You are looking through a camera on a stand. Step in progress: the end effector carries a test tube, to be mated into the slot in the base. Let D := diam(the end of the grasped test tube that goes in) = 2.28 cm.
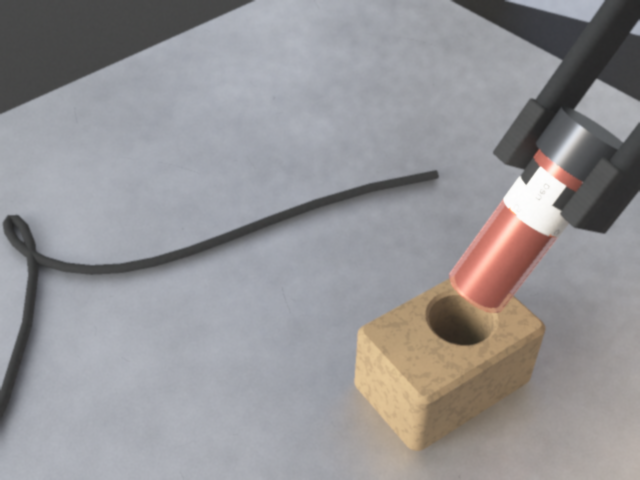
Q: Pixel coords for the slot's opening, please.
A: (461, 317)

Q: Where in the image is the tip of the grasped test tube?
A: (474, 293)

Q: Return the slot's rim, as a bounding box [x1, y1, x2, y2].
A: [429, 292, 494, 343]

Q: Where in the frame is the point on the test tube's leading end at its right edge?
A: (498, 309)

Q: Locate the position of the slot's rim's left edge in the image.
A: (429, 310)

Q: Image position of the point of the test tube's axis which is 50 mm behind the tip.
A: (556, 183)

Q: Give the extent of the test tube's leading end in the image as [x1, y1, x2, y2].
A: [450, 275, 498, 312]

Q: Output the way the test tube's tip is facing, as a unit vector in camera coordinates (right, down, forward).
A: [-0.49, 0.78, 0.40]

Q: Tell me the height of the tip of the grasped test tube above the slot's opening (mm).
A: 21 mm

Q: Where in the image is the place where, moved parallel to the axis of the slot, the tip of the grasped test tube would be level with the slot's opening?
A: (466, 330)

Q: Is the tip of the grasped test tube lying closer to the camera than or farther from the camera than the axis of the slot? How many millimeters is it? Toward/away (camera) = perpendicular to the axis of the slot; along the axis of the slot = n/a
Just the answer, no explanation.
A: Closer, 6 mm

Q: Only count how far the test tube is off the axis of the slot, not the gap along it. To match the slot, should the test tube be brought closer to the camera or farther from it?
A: Farther

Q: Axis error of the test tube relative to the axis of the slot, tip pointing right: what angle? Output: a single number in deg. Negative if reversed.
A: -23

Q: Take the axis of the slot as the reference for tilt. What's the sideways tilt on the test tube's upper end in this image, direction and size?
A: Right, 23°

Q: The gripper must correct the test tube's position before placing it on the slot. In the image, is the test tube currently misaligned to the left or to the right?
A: To the right

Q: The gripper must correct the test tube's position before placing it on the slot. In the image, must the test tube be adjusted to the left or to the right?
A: To the left

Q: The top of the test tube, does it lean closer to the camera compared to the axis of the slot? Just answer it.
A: No

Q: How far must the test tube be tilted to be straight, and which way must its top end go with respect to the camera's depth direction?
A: 25 degrees, top end toward the camera
